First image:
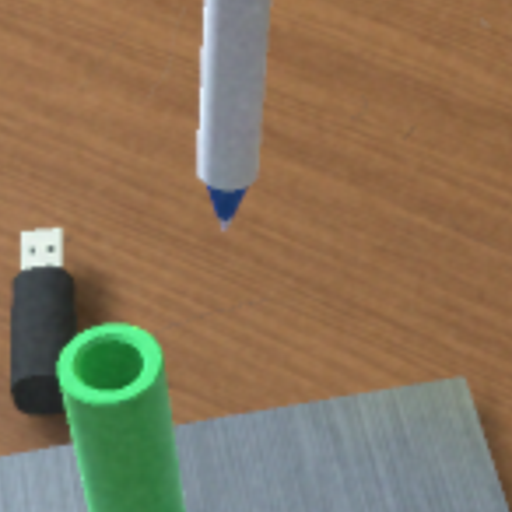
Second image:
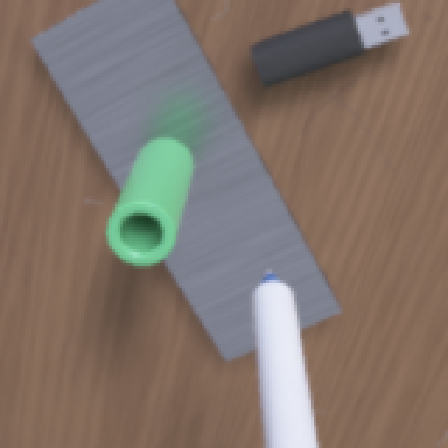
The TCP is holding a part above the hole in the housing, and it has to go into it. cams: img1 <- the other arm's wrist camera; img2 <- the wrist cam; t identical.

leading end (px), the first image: [224, 228]
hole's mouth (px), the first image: [110, 362]
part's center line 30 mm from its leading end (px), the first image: [233, 75]
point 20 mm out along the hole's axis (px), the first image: [93, 269]
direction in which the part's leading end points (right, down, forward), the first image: [-0.08, 0.59, 0.80]
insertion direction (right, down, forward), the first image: [0.02, 0.55, 0.83]
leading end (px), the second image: [269, 271]
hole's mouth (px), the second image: [140, 234]
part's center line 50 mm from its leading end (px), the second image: [286, 409]
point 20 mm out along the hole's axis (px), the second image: [127, 273]
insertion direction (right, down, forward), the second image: [-0.05, -0.54, 0.84]
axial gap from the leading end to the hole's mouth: 1 mm
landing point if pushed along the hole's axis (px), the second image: [269, 269]
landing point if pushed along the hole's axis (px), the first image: [225, 235]
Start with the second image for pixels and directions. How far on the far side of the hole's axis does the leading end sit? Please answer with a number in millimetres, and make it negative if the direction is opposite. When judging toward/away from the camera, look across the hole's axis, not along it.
3
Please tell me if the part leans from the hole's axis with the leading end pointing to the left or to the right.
left
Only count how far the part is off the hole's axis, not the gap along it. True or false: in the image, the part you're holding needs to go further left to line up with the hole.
True
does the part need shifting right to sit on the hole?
no
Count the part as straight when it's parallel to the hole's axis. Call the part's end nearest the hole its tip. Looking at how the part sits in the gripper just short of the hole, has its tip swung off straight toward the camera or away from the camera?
Its tip has swung 4° toward the camera.
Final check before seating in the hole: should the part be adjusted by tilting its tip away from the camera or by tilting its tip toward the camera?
It should be adjusted by tilting its tip 4° away from the camera.
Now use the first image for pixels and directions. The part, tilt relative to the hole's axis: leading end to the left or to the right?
left
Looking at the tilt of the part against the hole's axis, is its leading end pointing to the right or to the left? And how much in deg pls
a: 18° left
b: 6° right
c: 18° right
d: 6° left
d
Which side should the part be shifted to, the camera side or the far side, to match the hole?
The camera side, 23 mm.
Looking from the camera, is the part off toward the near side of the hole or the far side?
Far side
